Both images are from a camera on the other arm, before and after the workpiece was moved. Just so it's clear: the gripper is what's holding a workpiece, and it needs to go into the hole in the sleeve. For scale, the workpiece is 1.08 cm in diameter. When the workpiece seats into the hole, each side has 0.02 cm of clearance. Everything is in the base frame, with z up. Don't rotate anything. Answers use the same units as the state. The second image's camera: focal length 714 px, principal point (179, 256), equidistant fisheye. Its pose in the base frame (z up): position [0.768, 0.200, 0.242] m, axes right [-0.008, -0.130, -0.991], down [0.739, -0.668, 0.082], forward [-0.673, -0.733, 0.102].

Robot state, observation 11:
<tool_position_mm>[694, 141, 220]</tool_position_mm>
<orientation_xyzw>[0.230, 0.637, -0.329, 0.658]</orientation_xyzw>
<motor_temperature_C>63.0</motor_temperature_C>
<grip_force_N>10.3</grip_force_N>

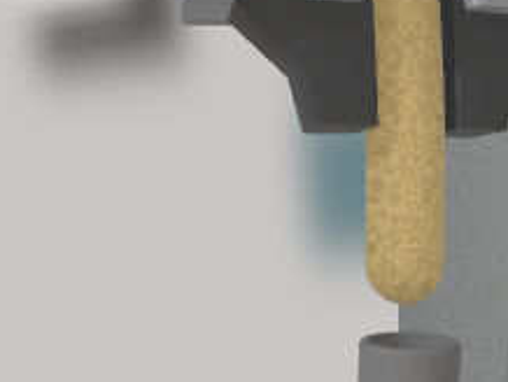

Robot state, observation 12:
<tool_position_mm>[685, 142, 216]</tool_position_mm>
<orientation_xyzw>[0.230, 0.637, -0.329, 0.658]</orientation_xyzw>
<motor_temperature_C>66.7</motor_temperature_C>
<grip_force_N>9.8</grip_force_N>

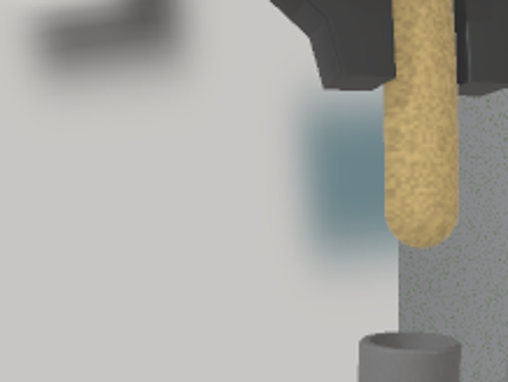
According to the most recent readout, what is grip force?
9.8 N
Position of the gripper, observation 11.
[694, 141, 220]
